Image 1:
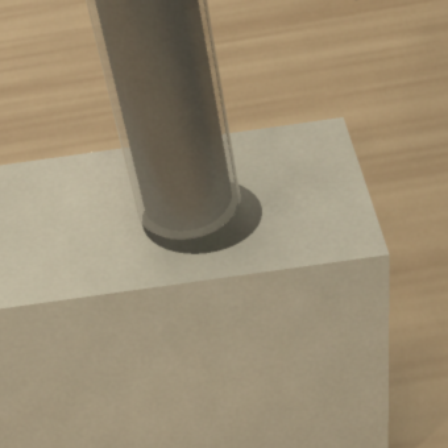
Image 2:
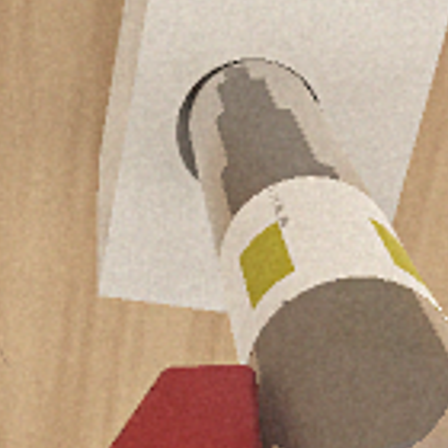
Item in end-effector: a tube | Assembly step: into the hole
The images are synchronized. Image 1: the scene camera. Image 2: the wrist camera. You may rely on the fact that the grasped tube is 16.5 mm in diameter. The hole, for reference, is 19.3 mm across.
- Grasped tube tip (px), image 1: [189, 209]
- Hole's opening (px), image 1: [201, 215]
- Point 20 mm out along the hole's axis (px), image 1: [188, 108]
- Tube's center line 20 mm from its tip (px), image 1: [167, 103]
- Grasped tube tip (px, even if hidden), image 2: [252, 122]
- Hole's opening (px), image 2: [249, 130]
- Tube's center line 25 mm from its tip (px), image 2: [277, 185]
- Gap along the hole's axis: 0.0017 m
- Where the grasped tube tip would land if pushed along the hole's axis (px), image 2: [251, 117]
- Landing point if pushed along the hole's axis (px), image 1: [190, 217]

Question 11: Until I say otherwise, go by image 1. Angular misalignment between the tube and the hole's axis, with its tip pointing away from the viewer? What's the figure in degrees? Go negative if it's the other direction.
1

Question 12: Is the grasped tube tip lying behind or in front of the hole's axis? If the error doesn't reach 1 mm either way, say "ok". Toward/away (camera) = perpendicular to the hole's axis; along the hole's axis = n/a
ok

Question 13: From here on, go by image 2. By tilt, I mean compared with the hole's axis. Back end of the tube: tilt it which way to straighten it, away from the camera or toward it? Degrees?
Away from the camera, 3°

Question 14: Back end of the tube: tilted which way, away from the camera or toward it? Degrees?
Toward the camera, 3°
